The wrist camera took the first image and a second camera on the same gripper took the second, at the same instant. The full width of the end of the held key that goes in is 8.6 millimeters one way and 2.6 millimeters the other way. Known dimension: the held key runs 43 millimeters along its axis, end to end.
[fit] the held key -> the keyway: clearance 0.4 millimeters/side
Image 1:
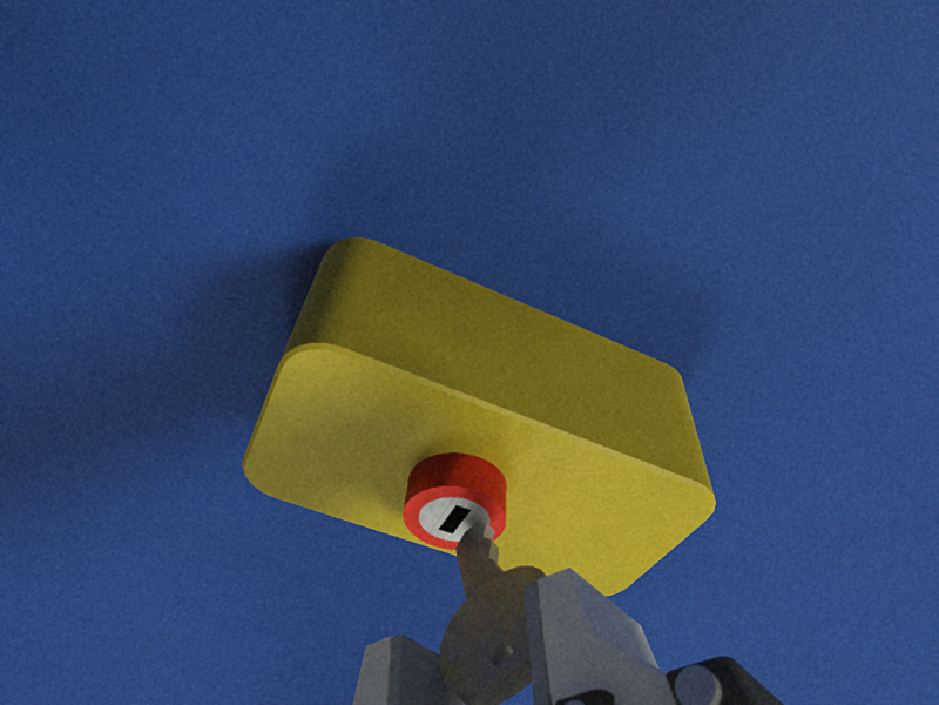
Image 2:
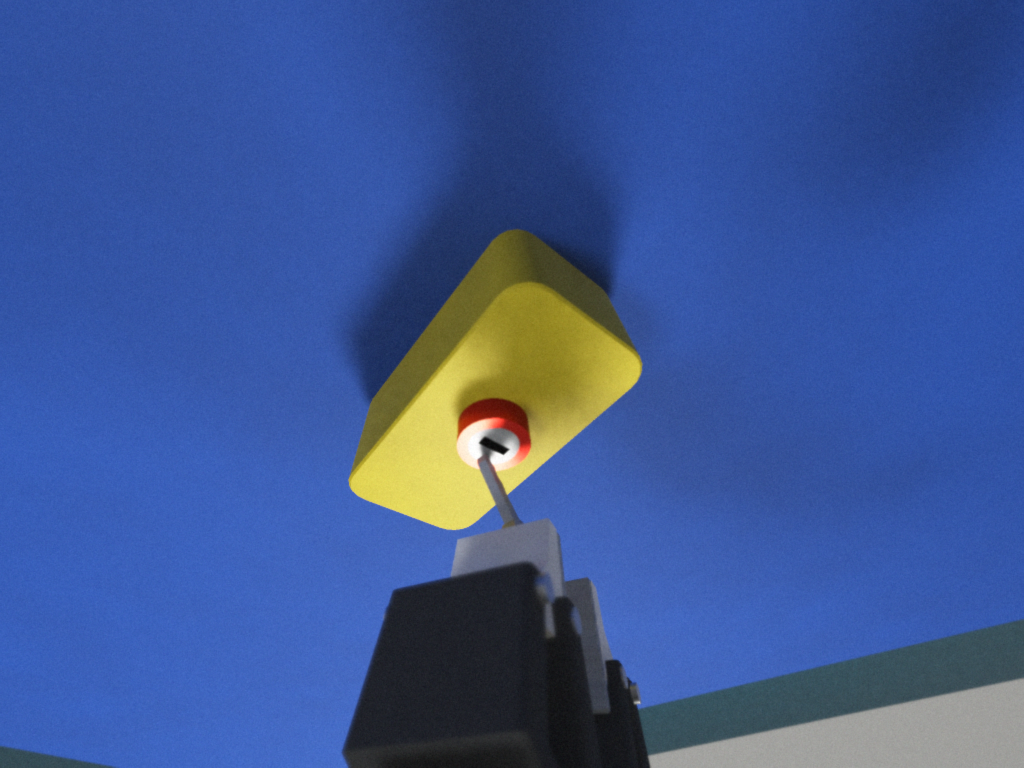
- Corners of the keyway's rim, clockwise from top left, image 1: [456, 504], [471, 509], [452, 534], [437, 529]
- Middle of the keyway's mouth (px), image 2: [494, 446]
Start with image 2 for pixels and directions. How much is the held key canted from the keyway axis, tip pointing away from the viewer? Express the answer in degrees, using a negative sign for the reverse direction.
-17
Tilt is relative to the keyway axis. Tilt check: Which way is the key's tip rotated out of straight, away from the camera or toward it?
The tip is rotated 17° toward the camera.
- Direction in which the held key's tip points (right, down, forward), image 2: [-0.42, -0.75, 0.51]
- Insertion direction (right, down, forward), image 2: [-0.07, -0.61, 0.79]
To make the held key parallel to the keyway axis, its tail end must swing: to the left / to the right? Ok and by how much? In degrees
21 degrees left
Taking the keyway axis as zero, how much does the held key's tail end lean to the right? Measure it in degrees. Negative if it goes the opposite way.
21
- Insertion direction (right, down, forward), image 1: [0.06, -0.64, 0.77]
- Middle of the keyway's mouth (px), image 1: [454, 519]
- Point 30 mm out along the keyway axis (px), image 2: [499, 540]
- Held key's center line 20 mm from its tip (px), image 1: [489, 589]
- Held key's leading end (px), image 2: [482, 457]
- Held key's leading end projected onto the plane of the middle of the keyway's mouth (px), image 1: [474, 528]
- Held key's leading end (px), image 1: [473, 532]
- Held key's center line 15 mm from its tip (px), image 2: [504, 503]
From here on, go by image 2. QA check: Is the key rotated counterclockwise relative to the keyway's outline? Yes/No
No
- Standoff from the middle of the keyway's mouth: 1.0 mm
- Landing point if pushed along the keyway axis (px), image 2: [482, 454]
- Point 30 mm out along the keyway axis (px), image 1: [441, 664]
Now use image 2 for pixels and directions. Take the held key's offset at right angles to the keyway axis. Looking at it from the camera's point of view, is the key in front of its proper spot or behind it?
behind
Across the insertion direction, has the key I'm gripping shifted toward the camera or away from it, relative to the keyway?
It has shifted away from the camera.
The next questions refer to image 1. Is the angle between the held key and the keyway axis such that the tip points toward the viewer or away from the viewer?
Away
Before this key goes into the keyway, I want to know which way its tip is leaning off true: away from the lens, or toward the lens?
Away from the lens
